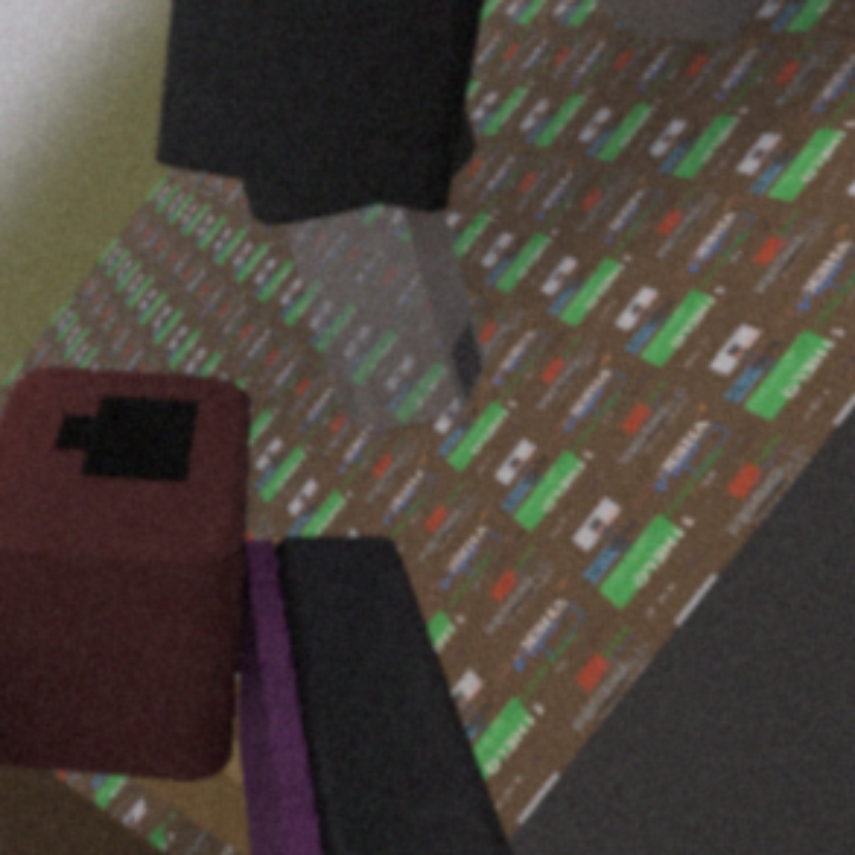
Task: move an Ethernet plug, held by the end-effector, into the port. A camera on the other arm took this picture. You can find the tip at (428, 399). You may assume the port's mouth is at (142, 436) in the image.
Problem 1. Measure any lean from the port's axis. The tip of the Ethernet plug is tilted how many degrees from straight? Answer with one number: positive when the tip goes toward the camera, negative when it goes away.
+10.8°

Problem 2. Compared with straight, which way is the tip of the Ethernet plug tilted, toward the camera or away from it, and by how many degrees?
Toward the camera, 10.8°

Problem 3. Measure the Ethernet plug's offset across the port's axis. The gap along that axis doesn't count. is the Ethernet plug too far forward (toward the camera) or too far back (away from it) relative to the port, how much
too far back, 4 mm

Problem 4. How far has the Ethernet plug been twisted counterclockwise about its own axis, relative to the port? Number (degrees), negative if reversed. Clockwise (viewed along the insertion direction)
-13.0

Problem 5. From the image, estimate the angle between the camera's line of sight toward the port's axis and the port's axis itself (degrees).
62.6°

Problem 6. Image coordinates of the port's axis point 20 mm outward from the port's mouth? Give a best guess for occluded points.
(146, 154)

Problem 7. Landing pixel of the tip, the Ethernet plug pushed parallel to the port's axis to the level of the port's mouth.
(425, 429)

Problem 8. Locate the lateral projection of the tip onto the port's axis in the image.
(142, 406)
